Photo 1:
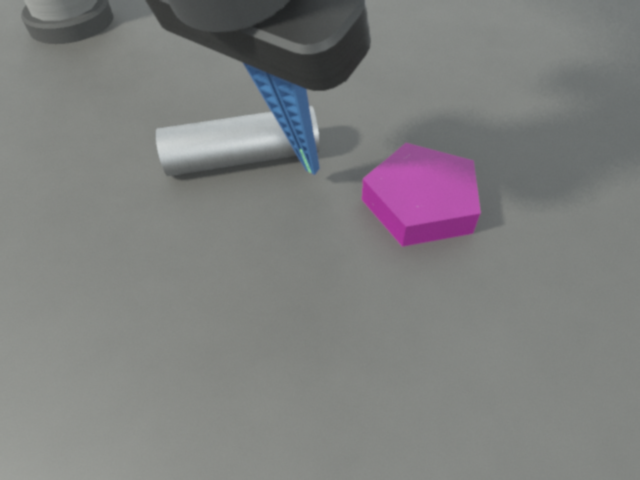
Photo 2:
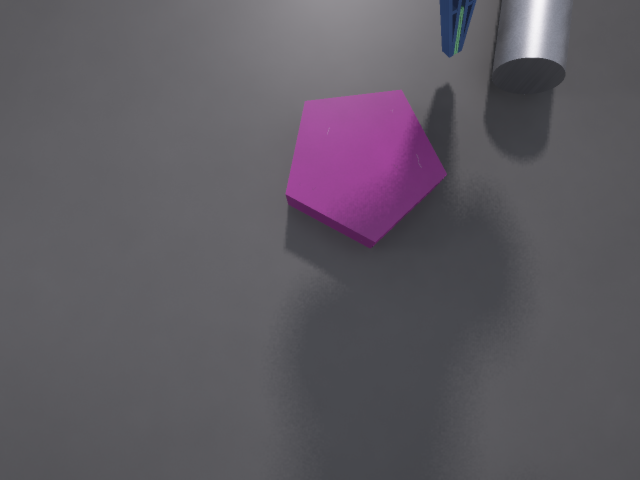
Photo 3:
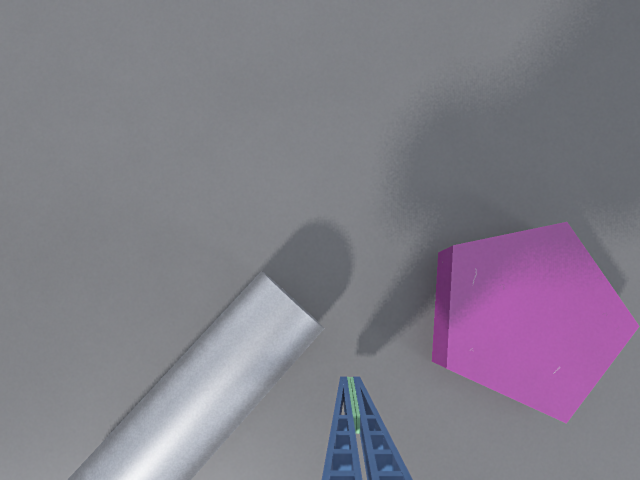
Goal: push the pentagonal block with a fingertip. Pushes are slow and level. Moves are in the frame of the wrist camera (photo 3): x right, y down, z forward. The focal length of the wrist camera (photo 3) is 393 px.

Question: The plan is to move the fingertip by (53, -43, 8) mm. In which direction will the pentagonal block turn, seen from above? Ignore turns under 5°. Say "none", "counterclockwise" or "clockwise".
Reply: clockwise

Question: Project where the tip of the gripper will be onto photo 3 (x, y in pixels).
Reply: (470, 279)
